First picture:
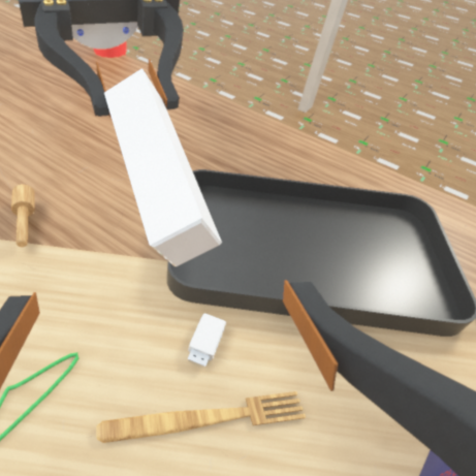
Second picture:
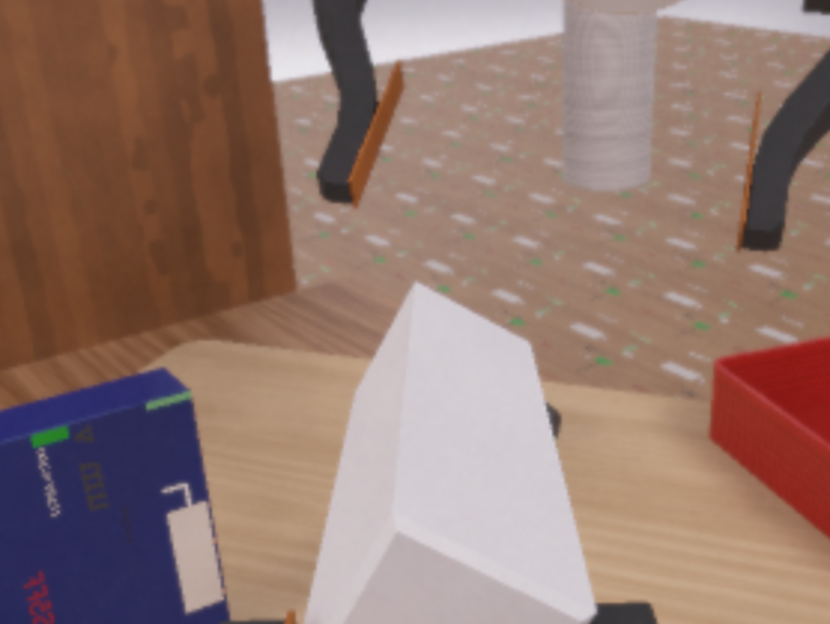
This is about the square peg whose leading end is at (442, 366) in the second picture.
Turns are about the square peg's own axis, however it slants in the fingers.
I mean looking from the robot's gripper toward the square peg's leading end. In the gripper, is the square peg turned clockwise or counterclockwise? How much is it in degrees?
Clockwise, 31.4°
